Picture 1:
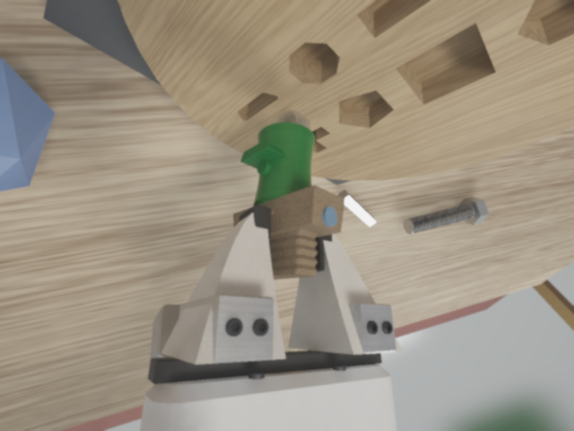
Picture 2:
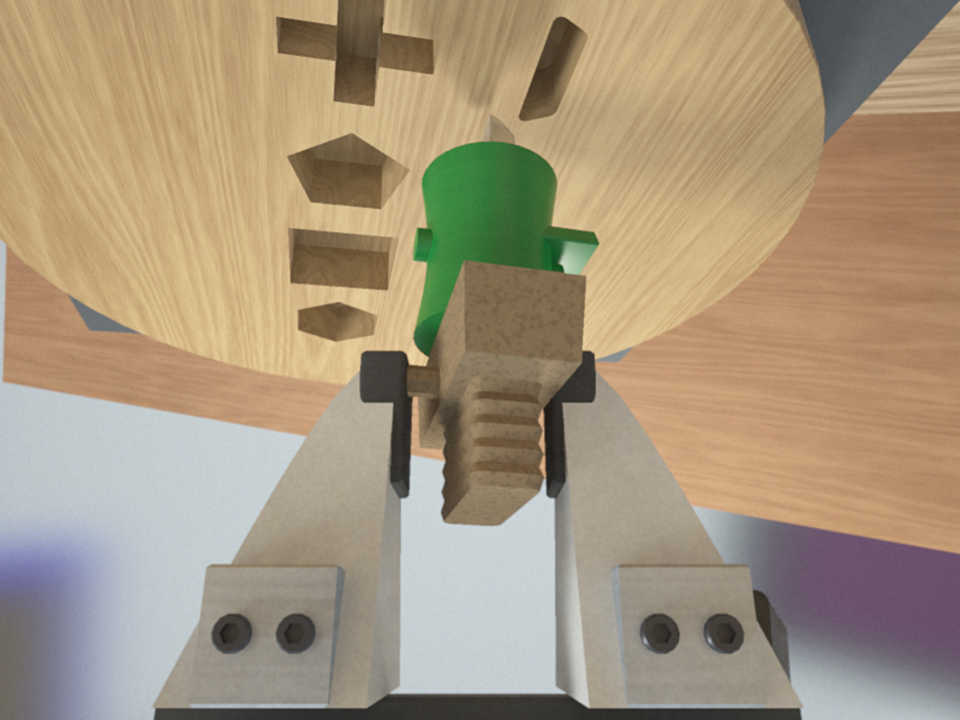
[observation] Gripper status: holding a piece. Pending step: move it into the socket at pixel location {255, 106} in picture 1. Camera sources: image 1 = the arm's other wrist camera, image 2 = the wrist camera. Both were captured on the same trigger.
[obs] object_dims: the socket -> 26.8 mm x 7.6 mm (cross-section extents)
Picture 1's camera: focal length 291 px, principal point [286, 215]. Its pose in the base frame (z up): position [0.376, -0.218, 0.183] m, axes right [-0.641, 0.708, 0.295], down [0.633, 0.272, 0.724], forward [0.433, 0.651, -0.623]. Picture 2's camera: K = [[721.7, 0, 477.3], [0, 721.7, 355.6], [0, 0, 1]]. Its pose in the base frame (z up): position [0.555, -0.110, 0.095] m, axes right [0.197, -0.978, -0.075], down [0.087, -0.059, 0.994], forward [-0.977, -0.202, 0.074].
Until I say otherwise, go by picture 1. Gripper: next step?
Swing the piece's rear end 2° left, pivoting on its leading end. Shift the piece 0.0157 m left and 0.0036 m away from the camera. Then push it straight in.
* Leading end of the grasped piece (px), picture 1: [286, 115]
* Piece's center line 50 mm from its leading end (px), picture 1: [284, 213]
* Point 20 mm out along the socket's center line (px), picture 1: [251, 141]
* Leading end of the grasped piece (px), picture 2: [489, 135]
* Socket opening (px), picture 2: [552, 74]
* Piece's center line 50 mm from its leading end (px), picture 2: [488, 355]
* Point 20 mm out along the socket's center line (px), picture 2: [561, 155]
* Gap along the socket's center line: 0.0056 m
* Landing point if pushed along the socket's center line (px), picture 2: [488, 113]
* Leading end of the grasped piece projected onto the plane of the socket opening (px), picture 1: [287, 105]
